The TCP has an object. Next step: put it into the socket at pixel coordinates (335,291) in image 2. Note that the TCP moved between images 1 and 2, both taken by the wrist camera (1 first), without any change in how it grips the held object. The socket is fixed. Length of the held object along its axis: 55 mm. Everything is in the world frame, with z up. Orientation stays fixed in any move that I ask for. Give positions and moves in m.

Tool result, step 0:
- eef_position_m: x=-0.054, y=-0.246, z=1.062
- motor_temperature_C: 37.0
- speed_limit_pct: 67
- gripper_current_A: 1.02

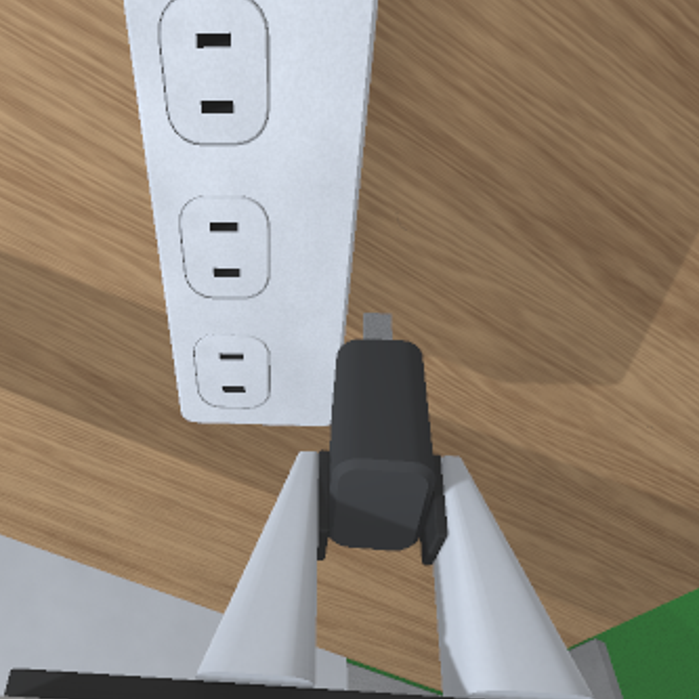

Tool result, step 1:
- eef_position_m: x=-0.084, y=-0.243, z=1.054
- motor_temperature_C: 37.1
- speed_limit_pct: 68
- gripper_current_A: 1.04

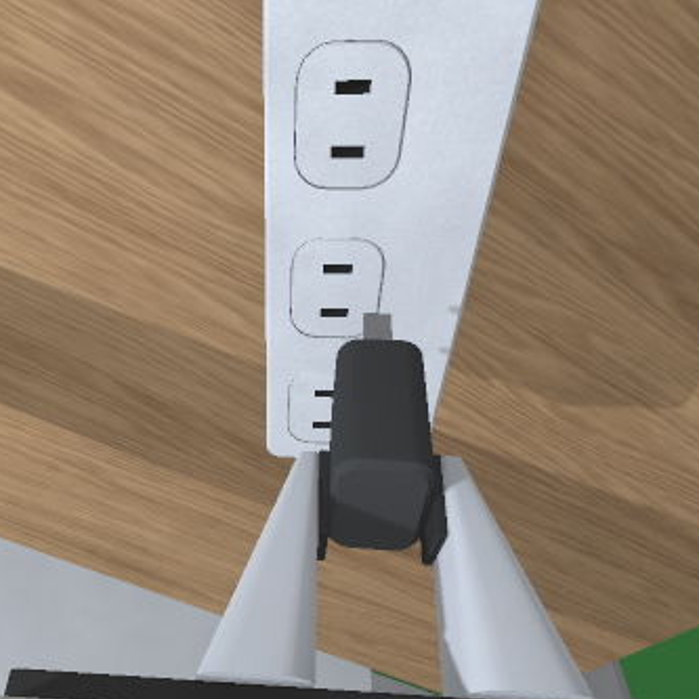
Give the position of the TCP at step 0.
x=-0.054, y=-0.246, z=1.062
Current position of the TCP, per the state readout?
x=-0.084, y=-0.243, z=1.054
